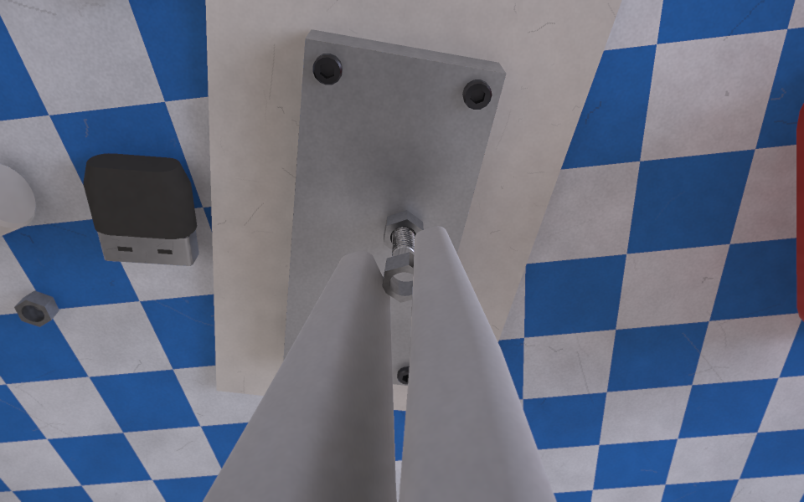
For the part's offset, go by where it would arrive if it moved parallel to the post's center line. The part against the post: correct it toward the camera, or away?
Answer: away
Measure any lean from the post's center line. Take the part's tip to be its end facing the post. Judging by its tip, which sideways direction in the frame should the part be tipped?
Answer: Left
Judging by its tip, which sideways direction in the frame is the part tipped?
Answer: Right
